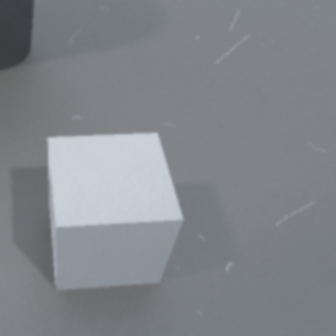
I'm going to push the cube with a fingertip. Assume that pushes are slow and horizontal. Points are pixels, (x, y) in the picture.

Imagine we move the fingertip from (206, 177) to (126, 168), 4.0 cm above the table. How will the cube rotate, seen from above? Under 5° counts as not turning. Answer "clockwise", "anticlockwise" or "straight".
anticlockwise

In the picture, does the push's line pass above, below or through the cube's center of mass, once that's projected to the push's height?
Above it

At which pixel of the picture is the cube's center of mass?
(105, 213)

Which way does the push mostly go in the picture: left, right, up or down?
left
